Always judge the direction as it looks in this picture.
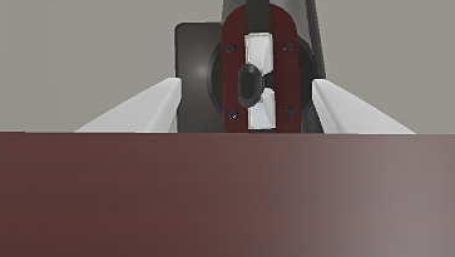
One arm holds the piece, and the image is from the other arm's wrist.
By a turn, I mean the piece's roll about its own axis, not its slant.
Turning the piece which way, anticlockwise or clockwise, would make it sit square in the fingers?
anticlockwise
